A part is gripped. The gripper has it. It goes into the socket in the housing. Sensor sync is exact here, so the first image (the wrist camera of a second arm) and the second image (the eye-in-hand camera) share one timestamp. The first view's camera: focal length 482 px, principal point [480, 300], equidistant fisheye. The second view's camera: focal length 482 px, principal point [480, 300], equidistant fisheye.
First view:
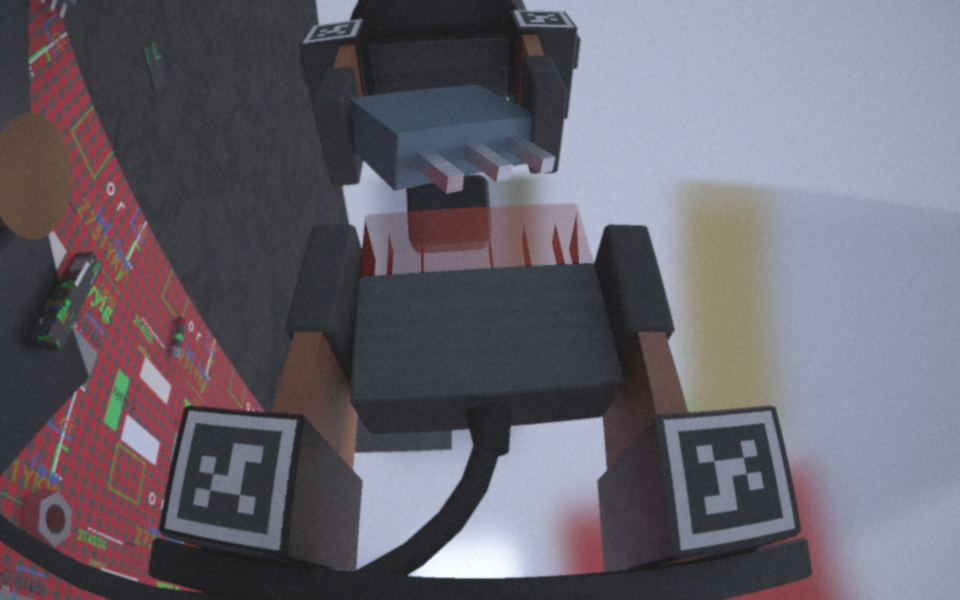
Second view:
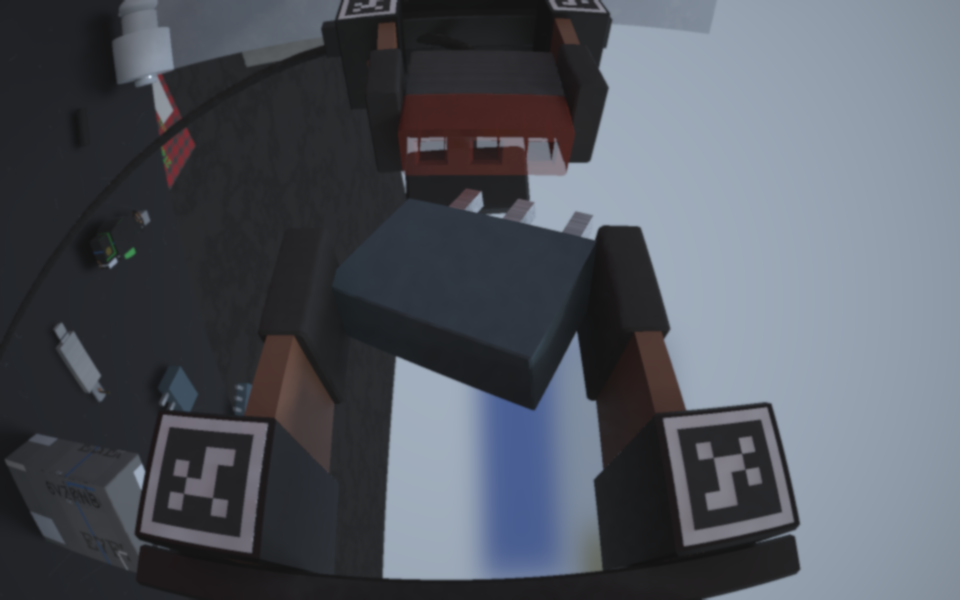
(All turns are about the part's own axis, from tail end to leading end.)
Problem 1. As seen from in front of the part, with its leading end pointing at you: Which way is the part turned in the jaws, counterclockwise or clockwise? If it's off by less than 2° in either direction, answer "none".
Clockwise
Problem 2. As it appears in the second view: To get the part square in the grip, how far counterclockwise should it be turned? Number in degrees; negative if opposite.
-9
